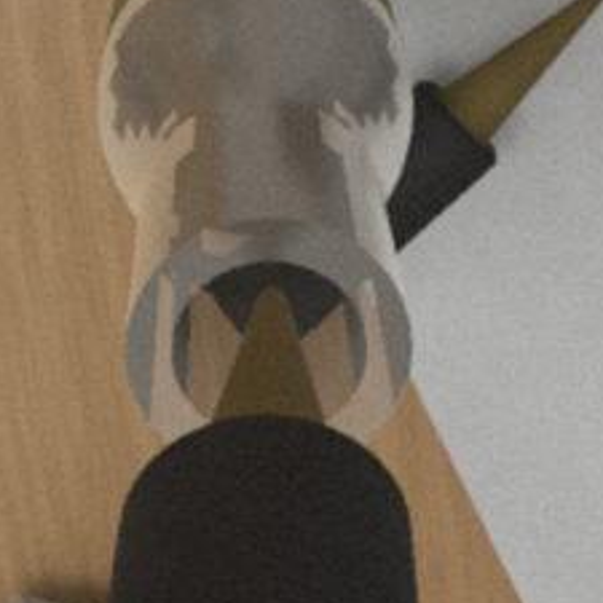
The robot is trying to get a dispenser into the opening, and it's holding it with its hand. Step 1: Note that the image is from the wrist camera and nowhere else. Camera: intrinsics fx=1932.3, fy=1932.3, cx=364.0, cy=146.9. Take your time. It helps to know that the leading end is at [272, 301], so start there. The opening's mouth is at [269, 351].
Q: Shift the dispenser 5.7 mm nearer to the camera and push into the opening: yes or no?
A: No. That move goes the wrong way. Swing the dispenser's back end 2° to the right and 4° nearer to the camera, pivoting on its leading end. Move the dispenser 5.7 mm further from the camera. Then push it straight in.
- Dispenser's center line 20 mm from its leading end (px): [267, 459]
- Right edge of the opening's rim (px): [367, 345]
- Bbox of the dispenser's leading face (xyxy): [257, 288, 286, 313]
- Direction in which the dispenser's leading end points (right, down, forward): [-0.03, -0.40, 0.92]
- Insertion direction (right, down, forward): [-0.07, -0.33, 0.94]
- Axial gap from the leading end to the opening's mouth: 3.8 mm
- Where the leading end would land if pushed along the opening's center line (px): [270, 279]
